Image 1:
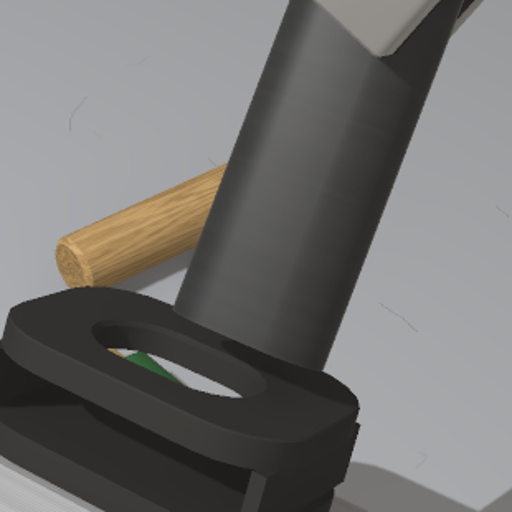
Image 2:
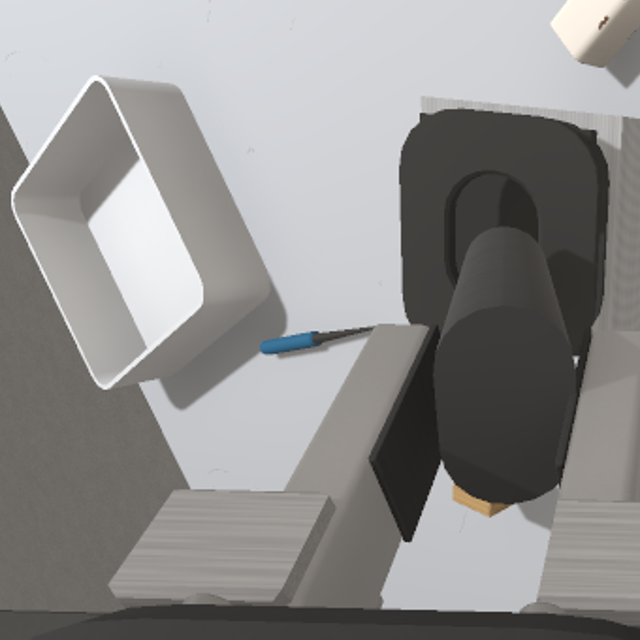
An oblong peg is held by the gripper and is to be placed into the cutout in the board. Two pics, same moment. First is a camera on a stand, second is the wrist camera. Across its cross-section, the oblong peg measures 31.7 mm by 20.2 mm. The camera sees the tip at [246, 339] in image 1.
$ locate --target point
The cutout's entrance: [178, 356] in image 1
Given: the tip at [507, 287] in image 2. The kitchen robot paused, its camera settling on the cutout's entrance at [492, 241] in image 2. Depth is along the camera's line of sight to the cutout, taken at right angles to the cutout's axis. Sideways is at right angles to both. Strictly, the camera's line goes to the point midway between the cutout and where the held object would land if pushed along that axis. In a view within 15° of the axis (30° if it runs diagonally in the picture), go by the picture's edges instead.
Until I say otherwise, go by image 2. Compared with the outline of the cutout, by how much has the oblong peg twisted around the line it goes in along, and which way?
Anticlockwise, 4°.

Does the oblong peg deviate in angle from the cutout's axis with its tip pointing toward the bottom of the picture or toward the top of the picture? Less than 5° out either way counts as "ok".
Up

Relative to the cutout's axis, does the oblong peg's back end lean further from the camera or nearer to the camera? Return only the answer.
Nearer

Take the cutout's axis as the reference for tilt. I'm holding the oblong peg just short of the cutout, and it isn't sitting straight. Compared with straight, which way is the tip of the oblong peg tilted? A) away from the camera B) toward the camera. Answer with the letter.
A

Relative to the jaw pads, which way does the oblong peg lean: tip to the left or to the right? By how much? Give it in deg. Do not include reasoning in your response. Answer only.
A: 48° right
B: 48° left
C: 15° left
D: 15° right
C
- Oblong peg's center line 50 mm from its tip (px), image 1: [337, 101]
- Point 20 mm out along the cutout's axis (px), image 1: [203, 262]
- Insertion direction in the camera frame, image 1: [-0.22, 0.95, 0.20]
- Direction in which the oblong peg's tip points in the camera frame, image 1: [-0.35, 0.94, 0.01]
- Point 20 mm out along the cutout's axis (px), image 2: [470, 252]
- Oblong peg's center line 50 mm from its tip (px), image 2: [507, 338]
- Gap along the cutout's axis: 7.0 mm
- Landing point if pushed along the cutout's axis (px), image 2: [513, 283]
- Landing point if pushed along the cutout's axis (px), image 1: [237, 372]

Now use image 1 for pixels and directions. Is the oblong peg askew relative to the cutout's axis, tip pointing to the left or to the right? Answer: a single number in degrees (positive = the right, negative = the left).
-5

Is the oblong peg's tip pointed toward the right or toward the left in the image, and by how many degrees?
Toward the left, 5°
